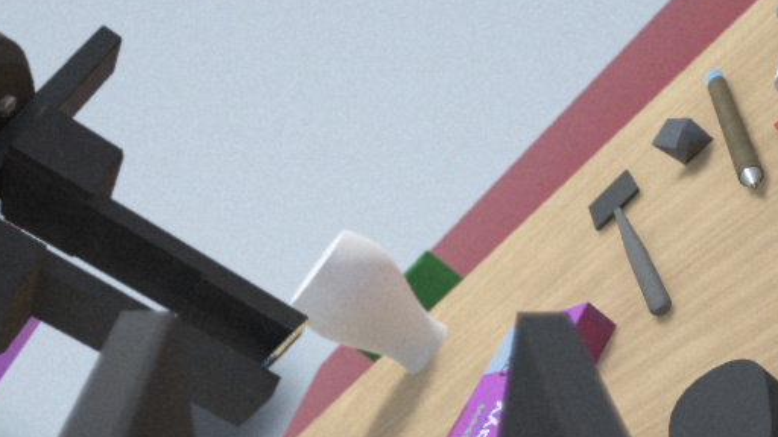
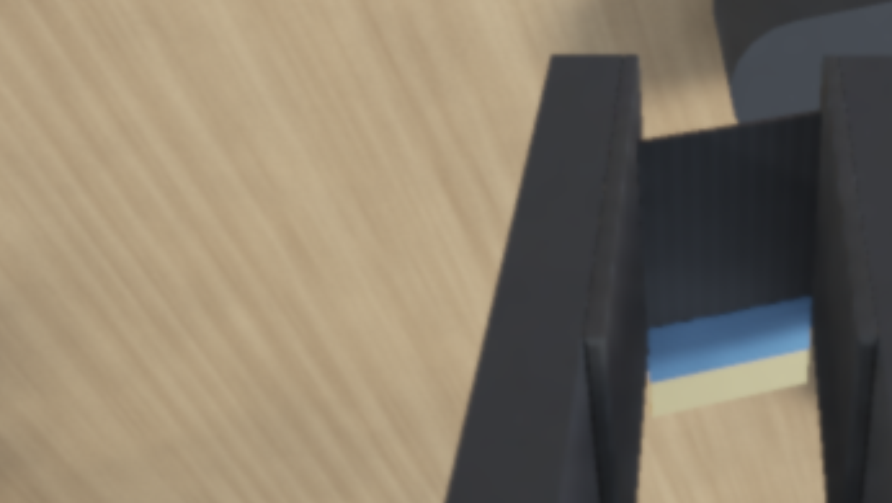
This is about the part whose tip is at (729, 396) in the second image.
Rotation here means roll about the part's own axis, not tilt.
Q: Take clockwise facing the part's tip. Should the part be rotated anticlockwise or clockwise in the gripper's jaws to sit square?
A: anticlockwise
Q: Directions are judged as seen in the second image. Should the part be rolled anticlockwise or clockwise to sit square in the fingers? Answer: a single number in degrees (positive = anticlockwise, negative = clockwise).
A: -16
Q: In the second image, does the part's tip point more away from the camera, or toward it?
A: away
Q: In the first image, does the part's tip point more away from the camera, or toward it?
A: toward
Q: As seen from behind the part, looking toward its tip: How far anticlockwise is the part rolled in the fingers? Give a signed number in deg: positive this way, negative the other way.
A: 16
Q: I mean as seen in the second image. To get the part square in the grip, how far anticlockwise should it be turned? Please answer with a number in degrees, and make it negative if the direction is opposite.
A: -16
